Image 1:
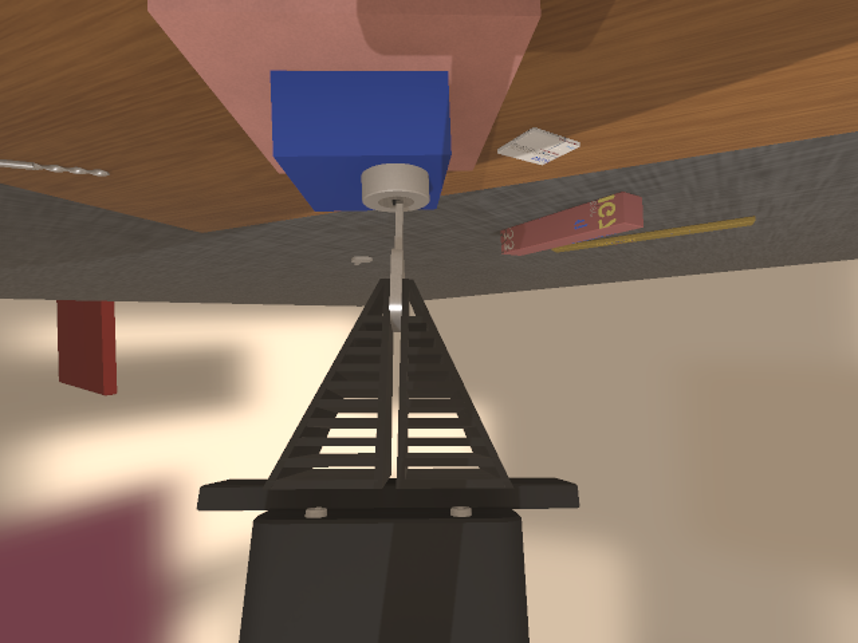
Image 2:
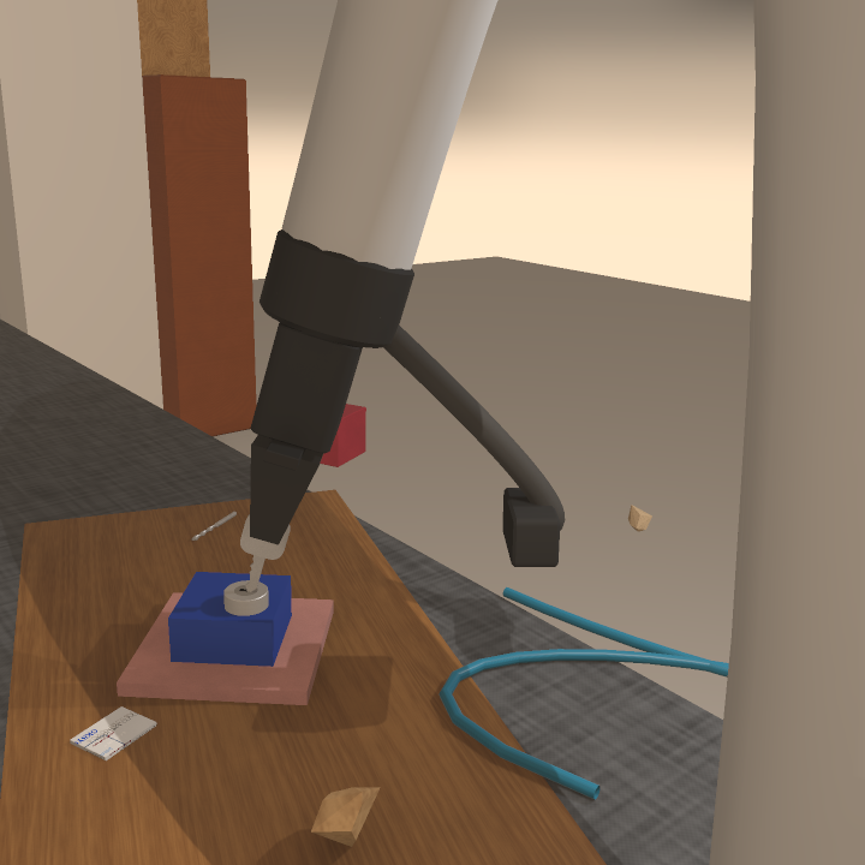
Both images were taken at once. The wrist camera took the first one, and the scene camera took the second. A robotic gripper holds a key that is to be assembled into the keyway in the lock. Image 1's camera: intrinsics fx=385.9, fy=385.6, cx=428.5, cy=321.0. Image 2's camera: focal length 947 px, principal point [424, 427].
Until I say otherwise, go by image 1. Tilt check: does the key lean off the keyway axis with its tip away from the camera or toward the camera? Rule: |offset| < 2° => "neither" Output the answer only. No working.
away
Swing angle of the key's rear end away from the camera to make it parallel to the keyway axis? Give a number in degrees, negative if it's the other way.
16
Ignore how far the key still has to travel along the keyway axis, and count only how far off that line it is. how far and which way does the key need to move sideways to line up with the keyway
1.3 mm left
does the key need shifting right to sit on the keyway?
no
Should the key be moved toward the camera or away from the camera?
away from the camera
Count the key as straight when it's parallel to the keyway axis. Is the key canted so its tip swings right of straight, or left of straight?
Right
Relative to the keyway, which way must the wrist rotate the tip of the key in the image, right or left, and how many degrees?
Left, 3 degrees
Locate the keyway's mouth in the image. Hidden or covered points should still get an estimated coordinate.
[396, 202]
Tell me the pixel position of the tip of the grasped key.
[400, 201]
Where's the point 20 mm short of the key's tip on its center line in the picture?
[398, 254]
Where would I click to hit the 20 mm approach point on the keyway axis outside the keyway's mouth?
[398, 259]
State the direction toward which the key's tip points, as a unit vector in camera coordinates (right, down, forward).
[0.00, -0.96, 0.29]
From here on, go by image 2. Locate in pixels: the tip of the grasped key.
[249, 590]
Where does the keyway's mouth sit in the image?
[246, 590]
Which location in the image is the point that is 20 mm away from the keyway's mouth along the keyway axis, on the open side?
[244, 556]
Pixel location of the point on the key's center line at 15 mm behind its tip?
[256, 566]
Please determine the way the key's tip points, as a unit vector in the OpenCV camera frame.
[-0.30, 0.92, 0.25]
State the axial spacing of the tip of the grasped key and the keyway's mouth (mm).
0.5
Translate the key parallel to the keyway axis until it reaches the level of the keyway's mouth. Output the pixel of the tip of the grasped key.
[249, 591]
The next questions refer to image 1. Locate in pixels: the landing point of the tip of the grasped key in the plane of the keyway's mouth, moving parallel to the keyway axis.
[400, 200]
